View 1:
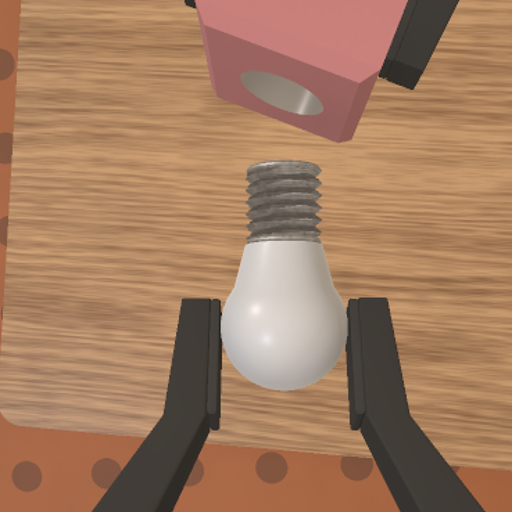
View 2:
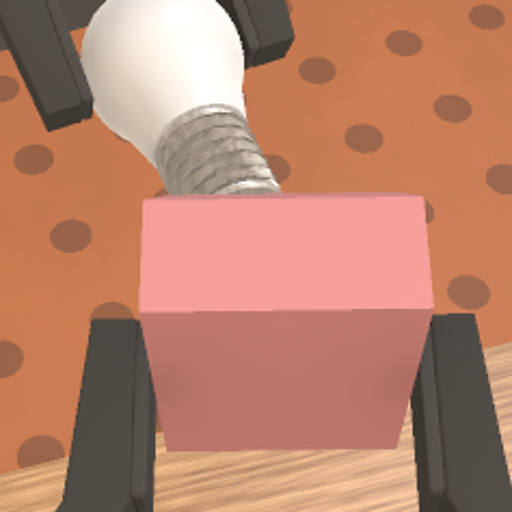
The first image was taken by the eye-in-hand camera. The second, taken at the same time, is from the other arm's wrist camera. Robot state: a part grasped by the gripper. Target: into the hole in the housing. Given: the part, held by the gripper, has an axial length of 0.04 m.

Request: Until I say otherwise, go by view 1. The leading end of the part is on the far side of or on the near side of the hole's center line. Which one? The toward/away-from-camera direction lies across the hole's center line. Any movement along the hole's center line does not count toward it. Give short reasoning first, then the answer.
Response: View 1: leading end at (283, 168), hole at (281, 93)
View 2: leading end at (238, 220), hole at (277, 275)
Let g be the gap along the axis, d the offset away from view 1's camera, and s the offset to the right in view 1
s ≈ 5.2 mm
In view 1 it looks 11.7 mm out along the axis: 0.95 g + 0.32 d - 0.01 s = 11.7
In view 2 it looks 7.3 mm out along the axis: 0.85 g - 0.53 d - 0.03 s = 7.3
Solving: g = 11.1 mm, d = 3.7 mm
=> Far side
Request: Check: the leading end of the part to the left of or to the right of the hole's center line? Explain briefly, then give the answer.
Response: Leading end at (283, 168), hole at (281, 93)
Gap along the axis ≈ 11.1 mm
Pushed straight in, it lands at (305, 111)
Its miss has a component of 28.9 px right
Scale that way ≈ 5.61 px/mm
Offset = 28.9 / 5.61 = 5.2 mm
=> Right
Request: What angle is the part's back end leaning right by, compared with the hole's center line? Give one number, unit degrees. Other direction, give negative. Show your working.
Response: Leading end at (283, 168)
30 mm back along its center line: (284, 333)
If it were straight, that would be at (223, 322)
The difference has a component of 60.7 px right
At about 5.52 px/mm, that's 60.7 / 5.52 = 11.0 mm
Its back end leans asin(11.0 / 30) = 22° that way, so its leading end points left
=> 22
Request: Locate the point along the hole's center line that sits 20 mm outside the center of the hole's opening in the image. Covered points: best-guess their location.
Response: (240, 199)
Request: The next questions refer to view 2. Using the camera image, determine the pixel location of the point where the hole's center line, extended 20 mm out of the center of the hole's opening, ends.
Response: (273, 144)
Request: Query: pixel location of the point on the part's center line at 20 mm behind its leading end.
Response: (184, 110)
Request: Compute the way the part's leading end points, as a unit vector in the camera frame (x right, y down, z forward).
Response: [0.38, 0.82, -0.43]
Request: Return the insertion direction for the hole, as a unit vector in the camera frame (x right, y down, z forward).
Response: [0.01, 0.90, -0.44]
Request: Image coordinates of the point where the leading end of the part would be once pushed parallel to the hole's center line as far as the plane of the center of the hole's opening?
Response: (238, 293)
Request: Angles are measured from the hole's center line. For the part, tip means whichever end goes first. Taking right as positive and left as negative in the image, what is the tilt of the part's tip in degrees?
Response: 21°
